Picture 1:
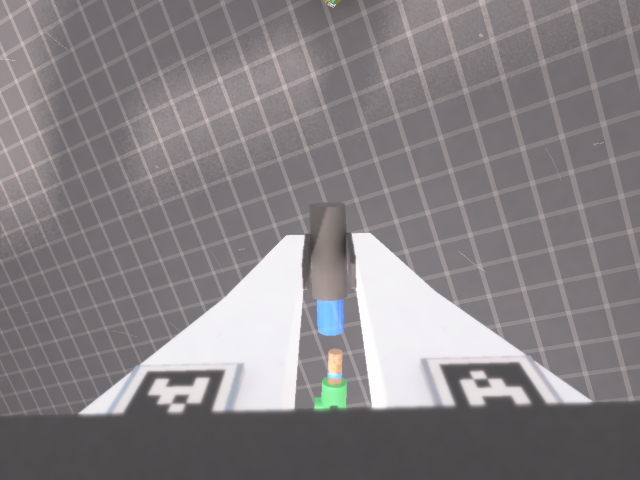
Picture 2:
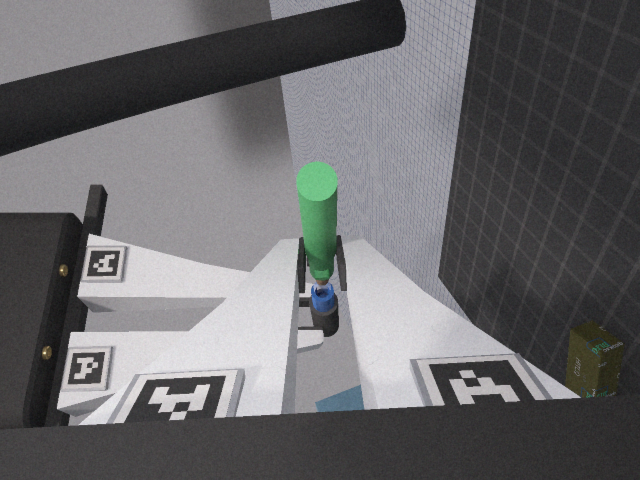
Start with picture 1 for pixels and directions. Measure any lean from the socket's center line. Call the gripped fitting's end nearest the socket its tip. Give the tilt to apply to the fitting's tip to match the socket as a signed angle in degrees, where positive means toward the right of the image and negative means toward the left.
-3°
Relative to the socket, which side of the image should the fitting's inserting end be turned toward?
Left
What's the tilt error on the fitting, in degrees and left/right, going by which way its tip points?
3° right
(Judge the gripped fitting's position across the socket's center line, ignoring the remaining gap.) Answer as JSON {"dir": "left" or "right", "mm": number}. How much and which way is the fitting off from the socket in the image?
{"dir": "right", "mm": 1}
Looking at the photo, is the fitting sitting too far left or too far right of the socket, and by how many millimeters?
Too far right, 1 mm
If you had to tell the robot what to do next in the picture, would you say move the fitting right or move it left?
I'd say move it left.
